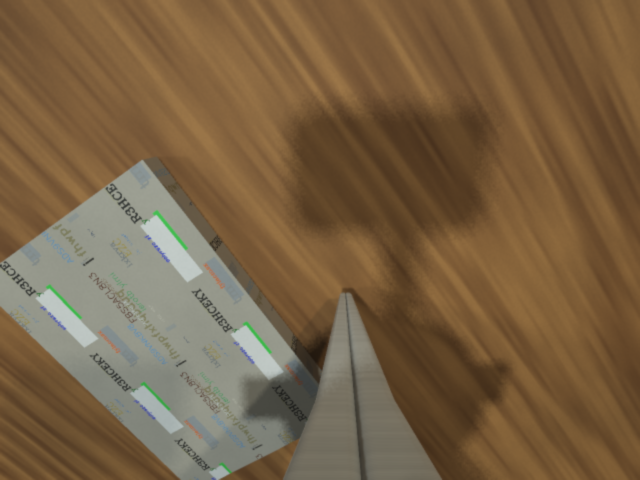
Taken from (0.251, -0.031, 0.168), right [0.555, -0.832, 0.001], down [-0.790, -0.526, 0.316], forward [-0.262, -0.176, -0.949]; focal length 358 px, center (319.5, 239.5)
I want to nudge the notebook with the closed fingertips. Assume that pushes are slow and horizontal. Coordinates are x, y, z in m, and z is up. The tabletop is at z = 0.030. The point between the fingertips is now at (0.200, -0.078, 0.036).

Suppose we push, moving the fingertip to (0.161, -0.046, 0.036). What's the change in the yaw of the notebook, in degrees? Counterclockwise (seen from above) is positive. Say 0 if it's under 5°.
0
